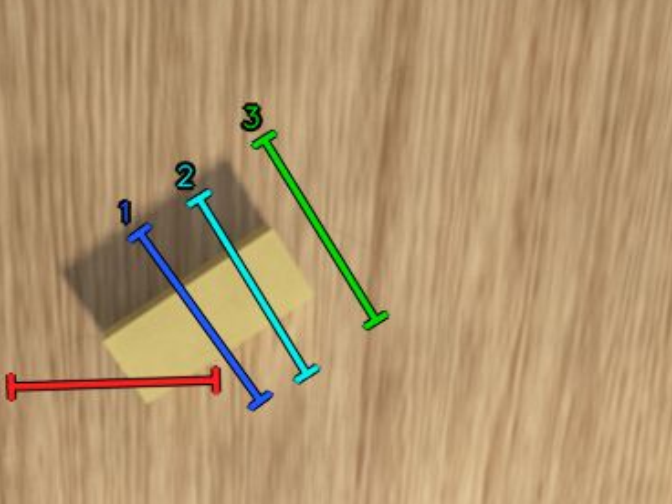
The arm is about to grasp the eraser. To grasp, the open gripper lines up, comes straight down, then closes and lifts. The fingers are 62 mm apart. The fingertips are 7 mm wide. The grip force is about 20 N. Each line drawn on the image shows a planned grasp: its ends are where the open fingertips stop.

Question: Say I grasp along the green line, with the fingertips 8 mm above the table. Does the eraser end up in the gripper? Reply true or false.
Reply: false
